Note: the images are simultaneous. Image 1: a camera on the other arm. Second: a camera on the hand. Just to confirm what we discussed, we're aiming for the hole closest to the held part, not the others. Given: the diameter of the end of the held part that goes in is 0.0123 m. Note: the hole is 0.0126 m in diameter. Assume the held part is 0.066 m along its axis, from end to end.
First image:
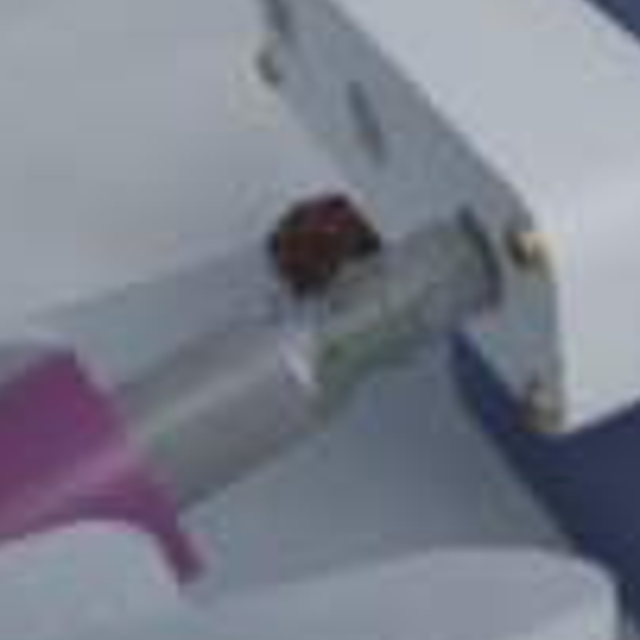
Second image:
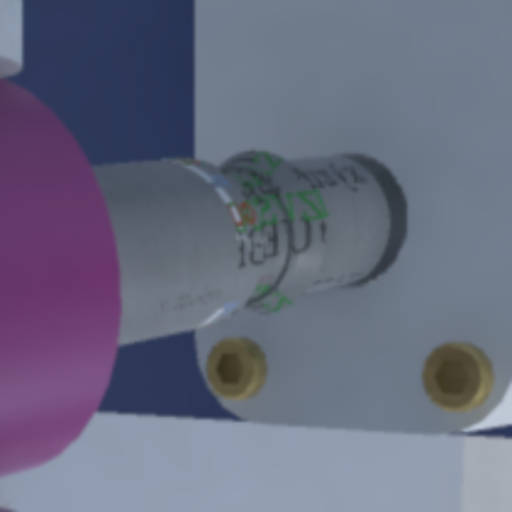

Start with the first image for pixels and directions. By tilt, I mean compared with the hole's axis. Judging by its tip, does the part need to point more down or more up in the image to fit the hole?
down

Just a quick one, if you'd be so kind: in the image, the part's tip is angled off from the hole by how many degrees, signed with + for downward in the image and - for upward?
-9°
